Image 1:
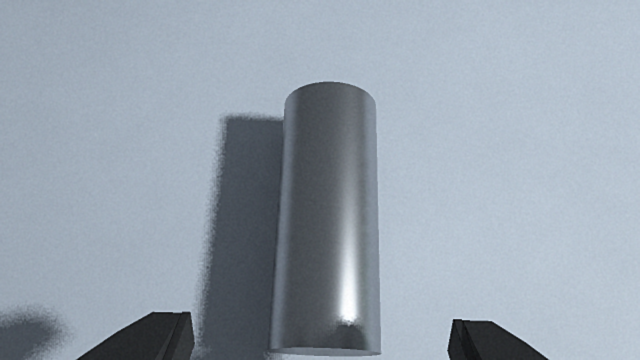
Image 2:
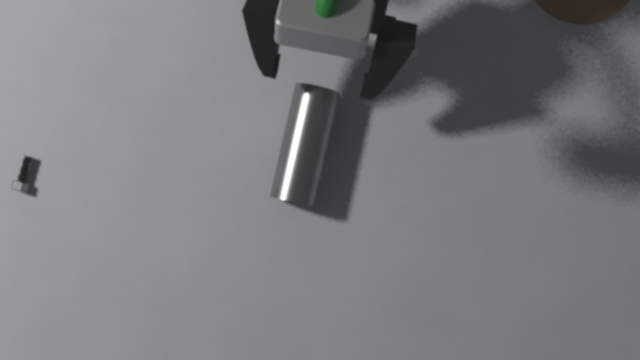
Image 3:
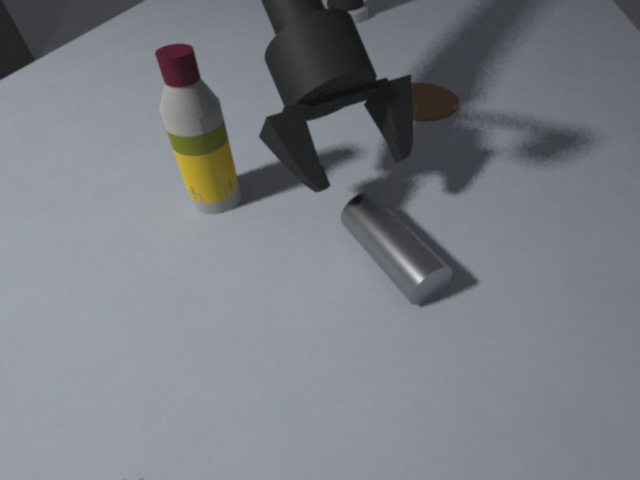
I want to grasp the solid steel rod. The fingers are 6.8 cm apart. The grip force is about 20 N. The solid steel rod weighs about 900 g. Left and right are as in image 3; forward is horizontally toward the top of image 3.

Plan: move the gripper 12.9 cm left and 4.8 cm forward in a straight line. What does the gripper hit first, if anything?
The bottle
